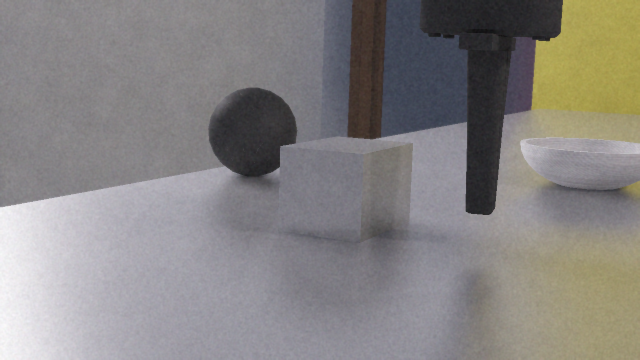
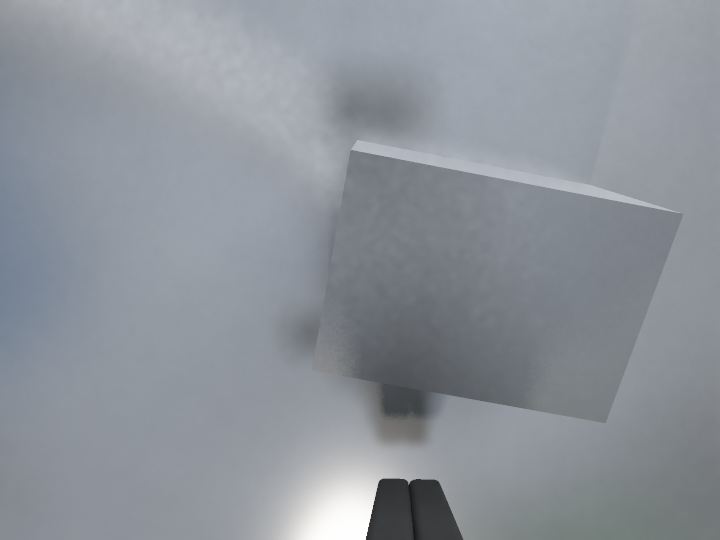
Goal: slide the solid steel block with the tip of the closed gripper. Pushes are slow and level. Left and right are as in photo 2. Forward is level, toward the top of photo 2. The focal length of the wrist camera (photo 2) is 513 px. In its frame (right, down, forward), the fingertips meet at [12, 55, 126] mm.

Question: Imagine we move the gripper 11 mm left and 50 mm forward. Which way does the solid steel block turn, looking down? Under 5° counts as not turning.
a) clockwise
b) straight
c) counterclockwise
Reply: a
